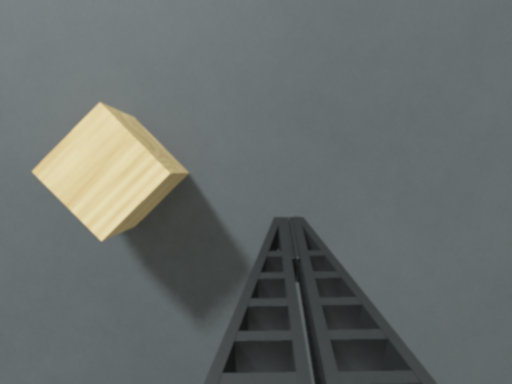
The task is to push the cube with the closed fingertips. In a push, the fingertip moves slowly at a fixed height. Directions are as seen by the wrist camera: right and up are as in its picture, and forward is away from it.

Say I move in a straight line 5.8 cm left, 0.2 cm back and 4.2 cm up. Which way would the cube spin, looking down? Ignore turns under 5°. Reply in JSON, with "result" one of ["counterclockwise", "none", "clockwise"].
{"result": "counterclockwise"}
